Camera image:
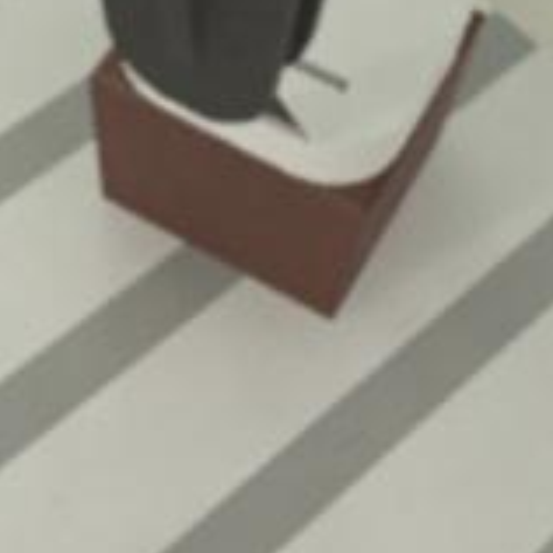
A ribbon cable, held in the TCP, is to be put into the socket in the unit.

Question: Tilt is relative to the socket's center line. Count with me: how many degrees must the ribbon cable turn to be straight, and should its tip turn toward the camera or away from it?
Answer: 22 degrees, toward the camera.
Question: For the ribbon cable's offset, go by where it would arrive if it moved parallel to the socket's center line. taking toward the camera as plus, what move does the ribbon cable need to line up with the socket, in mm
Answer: -9.9 mm
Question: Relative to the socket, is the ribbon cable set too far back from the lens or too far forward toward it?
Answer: Too far forward toward the lens, 9.9 mm.
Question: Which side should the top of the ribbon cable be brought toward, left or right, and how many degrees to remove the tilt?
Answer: Right, 10°
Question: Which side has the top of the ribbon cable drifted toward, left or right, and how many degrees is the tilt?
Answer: Left, 10°
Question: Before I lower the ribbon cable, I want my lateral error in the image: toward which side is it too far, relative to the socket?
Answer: The left.
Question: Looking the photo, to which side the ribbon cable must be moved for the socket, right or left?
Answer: Right
